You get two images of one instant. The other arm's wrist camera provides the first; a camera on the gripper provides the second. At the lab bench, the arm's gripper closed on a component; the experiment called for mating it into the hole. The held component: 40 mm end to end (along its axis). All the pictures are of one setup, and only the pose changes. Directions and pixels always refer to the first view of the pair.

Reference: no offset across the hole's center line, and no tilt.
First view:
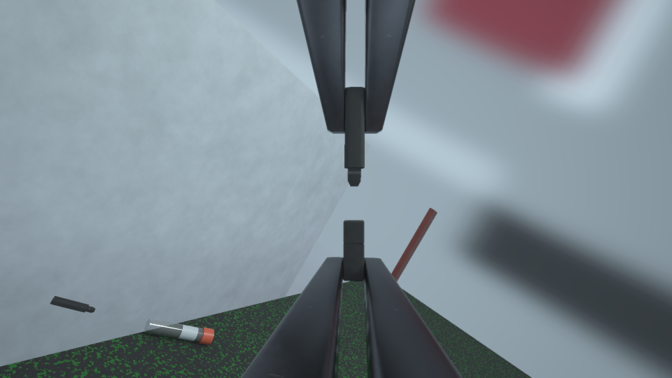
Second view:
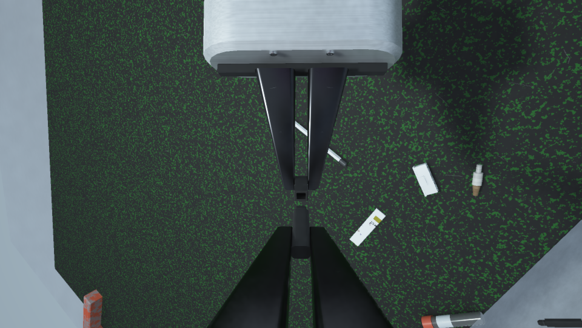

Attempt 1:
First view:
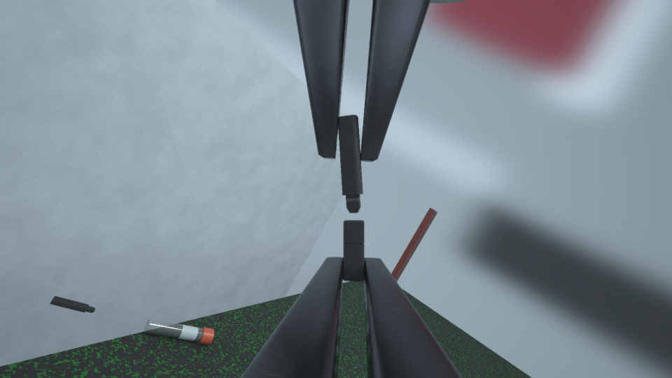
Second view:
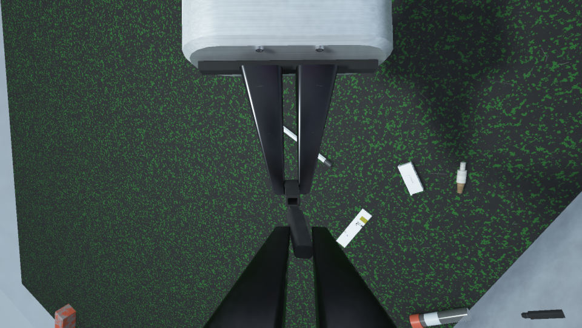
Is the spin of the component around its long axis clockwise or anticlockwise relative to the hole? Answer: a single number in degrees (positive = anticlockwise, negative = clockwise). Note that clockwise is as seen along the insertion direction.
-12
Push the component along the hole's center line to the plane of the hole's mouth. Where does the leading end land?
(353, 220)
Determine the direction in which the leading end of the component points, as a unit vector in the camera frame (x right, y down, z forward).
[0.06, 1.00, -0.03]

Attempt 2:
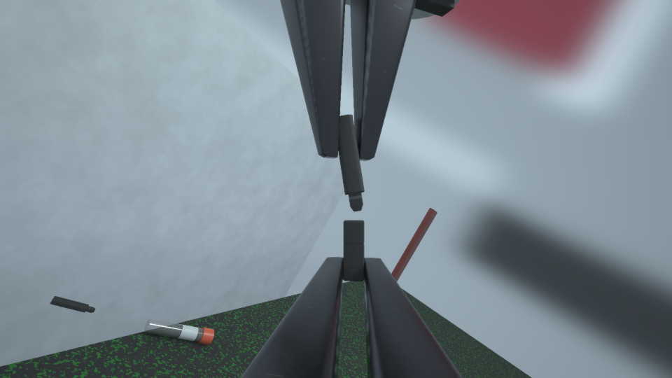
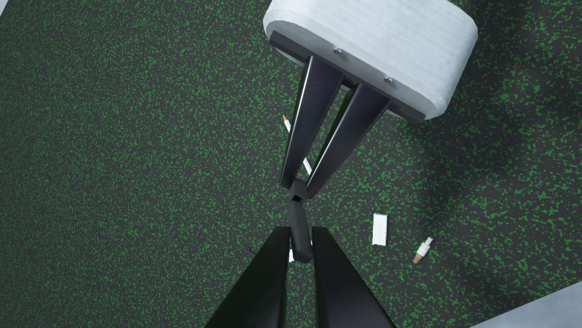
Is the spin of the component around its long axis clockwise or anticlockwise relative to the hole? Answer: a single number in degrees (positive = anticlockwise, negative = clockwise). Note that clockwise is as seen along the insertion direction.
0
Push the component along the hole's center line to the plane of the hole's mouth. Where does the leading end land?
(357, 220)
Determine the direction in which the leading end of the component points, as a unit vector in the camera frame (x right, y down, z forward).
[0.15, 0.98, -0.13]

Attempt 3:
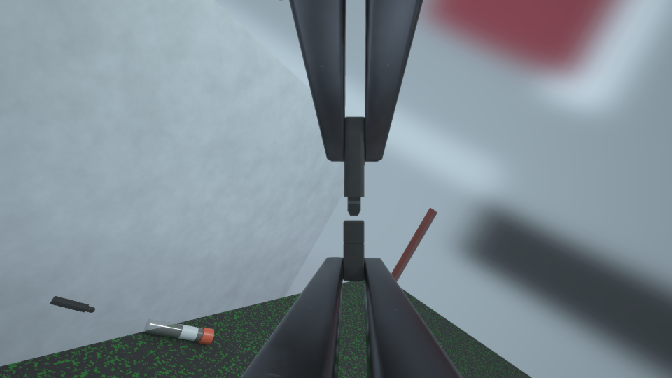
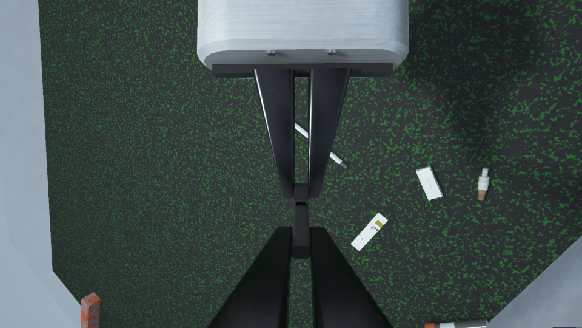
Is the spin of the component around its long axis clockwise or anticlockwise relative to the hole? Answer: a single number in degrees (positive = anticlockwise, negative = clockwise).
0
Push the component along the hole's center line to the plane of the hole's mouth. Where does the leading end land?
(353, 220)
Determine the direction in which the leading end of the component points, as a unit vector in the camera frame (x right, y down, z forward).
[-0.01, 1.00, -0.03]

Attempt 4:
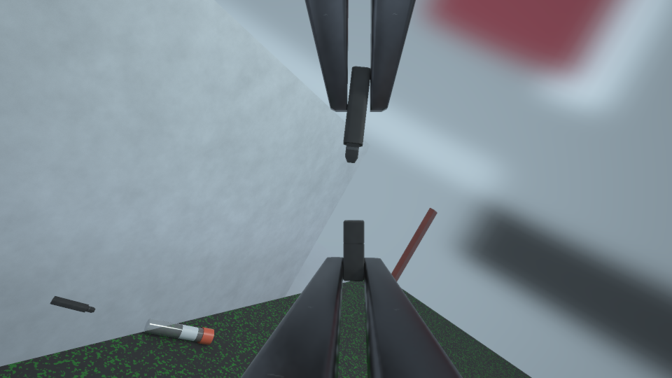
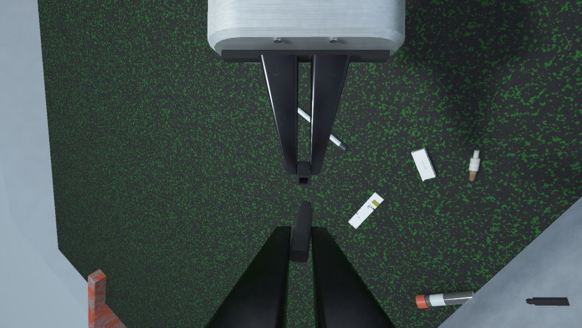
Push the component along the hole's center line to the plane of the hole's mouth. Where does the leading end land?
(350, 220)
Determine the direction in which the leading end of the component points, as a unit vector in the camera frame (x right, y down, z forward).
[-0.12, 0.99, -0.09]

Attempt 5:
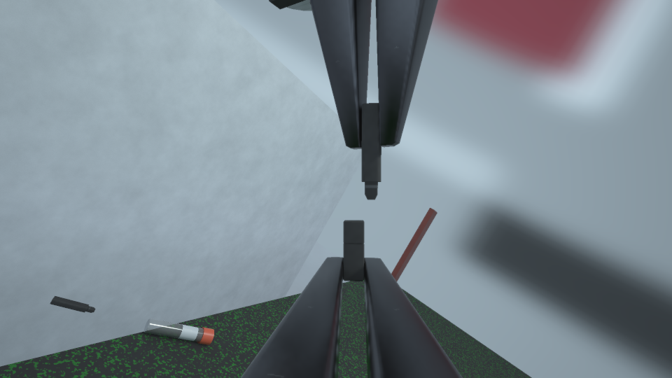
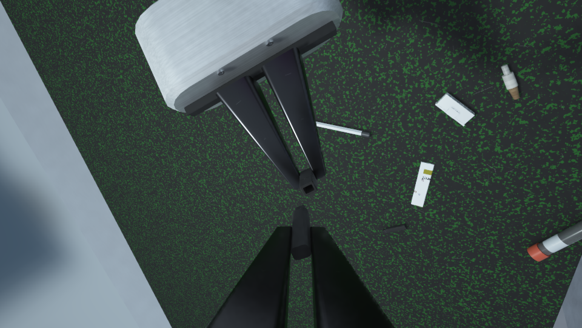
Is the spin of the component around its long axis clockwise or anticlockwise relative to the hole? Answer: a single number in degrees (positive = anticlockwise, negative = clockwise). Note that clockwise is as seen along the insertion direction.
-5
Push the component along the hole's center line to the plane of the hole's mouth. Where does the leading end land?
(371, 220)
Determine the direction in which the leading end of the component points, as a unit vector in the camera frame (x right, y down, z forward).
[-0.01, 1.00, -0.03]
